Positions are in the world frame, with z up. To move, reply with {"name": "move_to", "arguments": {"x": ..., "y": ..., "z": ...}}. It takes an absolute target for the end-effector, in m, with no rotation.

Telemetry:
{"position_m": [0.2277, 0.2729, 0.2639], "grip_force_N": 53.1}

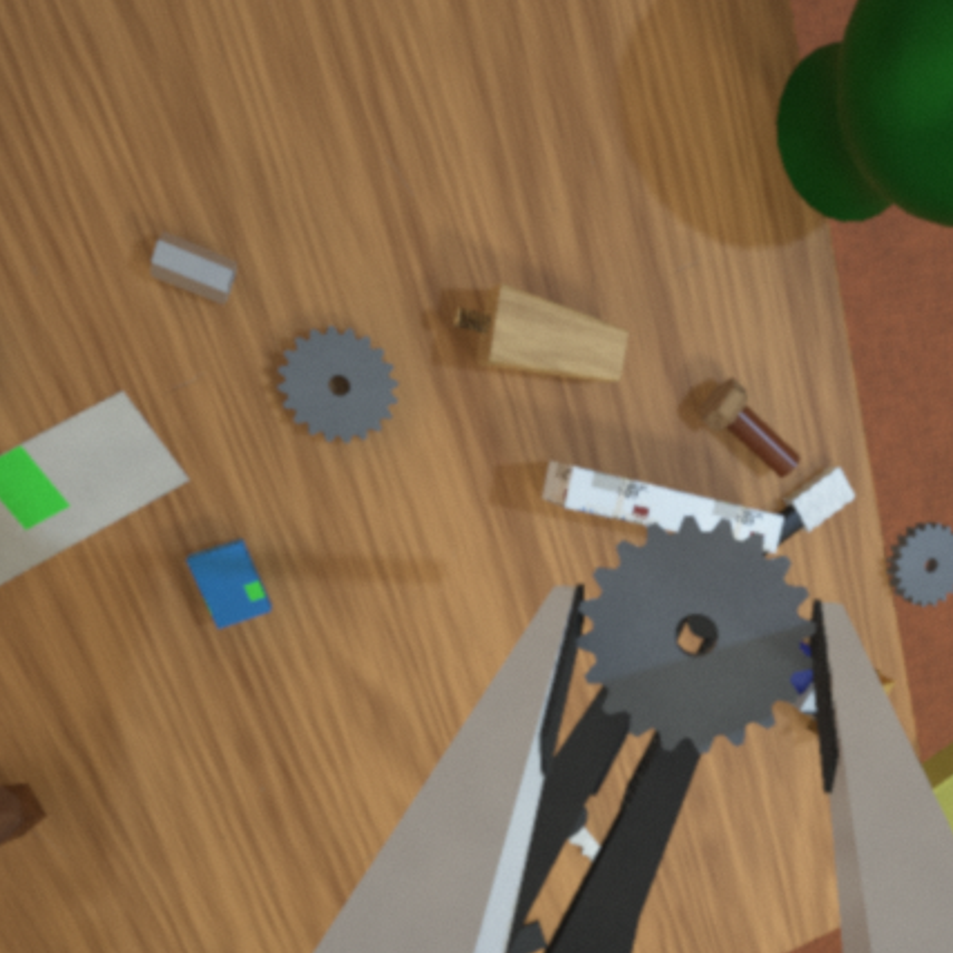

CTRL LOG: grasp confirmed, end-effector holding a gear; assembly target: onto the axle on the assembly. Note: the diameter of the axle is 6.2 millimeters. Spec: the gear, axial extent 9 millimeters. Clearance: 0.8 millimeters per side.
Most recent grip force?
53.1 N

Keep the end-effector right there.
{"name": "move_to", "arguments": {"x": 0.2277, "y": 0.2729, "z": 0.2639}}
